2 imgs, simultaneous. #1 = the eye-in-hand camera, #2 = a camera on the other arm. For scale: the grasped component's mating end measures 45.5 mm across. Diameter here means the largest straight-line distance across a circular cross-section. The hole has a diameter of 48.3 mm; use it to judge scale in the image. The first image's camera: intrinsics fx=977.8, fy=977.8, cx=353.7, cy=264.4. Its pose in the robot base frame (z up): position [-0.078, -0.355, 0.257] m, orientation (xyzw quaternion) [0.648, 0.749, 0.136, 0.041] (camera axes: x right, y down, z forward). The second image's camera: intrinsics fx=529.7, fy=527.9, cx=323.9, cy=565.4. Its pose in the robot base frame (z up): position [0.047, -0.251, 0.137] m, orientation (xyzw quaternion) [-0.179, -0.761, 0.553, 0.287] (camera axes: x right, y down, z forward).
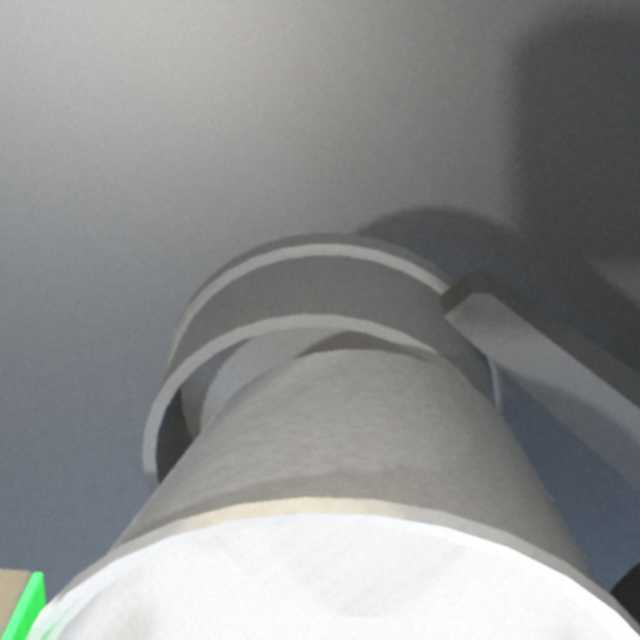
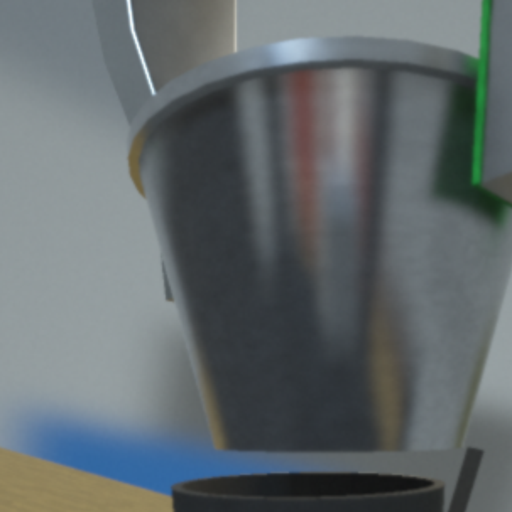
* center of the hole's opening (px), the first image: (321, 473)
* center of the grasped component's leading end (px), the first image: (360, 493)
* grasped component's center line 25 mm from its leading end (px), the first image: (350, 635)
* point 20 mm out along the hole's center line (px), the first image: (308, 573)
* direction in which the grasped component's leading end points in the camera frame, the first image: [0.05, -0.43, 0.90]
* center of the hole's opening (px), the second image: (308, 482)
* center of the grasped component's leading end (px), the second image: (338, 446)
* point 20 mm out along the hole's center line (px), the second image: (307, 373)
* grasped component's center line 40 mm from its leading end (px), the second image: (338, 204)
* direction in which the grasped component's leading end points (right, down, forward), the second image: [0.01, 0.97, 0.25]
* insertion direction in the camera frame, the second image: [0.01, 0.97, 0.25]
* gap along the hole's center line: 6.8 mm
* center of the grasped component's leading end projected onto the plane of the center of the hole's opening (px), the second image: (338, 483)
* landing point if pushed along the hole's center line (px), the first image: (362, 462)
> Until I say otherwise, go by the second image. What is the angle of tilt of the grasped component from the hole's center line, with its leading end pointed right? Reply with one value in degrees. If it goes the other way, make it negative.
0
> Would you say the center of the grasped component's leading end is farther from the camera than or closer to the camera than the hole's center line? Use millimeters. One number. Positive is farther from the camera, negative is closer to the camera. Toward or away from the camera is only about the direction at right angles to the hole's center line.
-2.5
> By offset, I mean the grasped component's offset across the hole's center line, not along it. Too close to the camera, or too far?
Too close.
